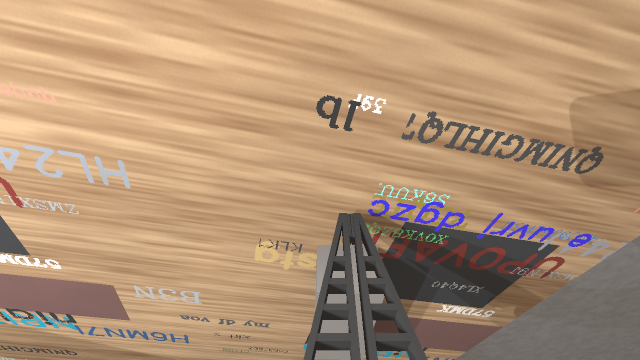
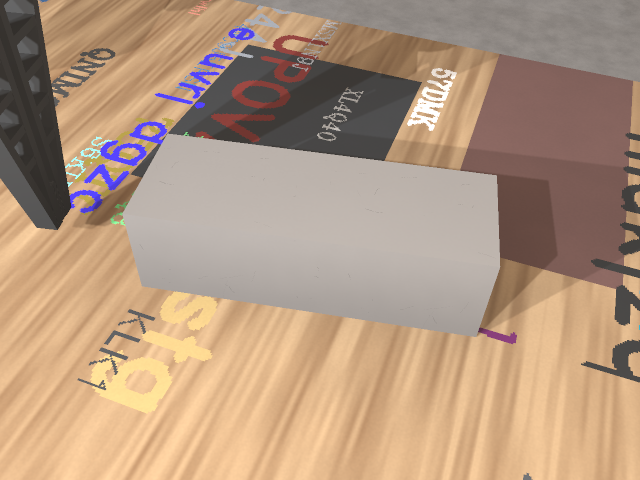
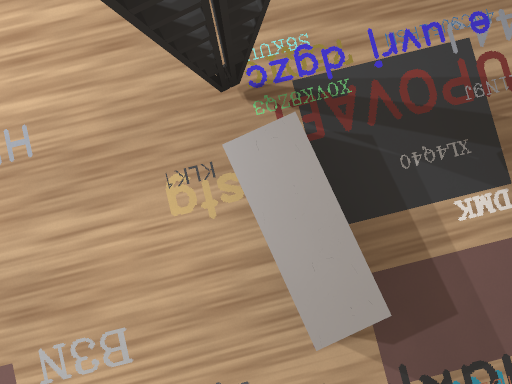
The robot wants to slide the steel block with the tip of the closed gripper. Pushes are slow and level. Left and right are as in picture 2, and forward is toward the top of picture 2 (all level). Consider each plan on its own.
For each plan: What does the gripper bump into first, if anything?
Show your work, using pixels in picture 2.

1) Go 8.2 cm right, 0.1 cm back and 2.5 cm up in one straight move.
Path of the gripper's tip: (54, 217) to (316, 163)
Height above the table: 0.8 cm to 3.2 cm
After 3.3 cm, a finger hits the steel block at (141, 183).
Answer: The steel block

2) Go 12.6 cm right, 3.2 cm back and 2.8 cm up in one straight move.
Path of the gripper's tip: (54, 217) to (486, 233)
Height above the table: 0.8 cm to 3.6 cm
After 3.1 cm, a finger hits the steel block at (130, 202).
Answer: The steel block

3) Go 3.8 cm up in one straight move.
Path of the gripper's tip: (54, 217) to (16, 116)
Height above the table: 0.8 cm to 4.6 cm
Nothing is in the way.
Answer: Nothing
